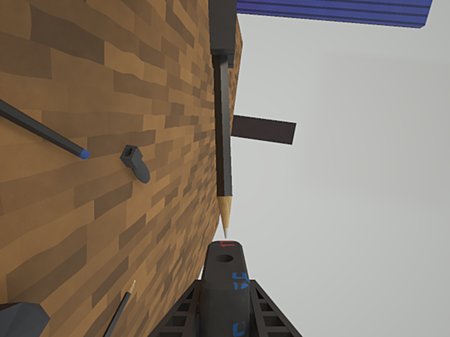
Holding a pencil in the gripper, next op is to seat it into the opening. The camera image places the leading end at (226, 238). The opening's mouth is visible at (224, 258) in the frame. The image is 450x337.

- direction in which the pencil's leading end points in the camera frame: [0.03, 0.99, -0.15]
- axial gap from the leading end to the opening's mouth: 11.9 mm
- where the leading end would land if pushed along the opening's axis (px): (226, 269)
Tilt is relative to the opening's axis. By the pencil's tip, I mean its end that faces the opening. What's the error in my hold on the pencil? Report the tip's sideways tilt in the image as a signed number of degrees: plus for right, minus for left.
2°
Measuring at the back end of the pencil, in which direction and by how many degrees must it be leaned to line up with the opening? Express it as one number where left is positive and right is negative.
-2°
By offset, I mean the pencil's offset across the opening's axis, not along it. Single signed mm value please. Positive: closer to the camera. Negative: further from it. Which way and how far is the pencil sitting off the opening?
10.3
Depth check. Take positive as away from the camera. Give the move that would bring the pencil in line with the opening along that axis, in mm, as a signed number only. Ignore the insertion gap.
+10.3
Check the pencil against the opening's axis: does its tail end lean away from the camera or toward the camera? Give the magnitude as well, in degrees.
away, 10°
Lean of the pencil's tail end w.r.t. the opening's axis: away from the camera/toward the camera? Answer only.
away
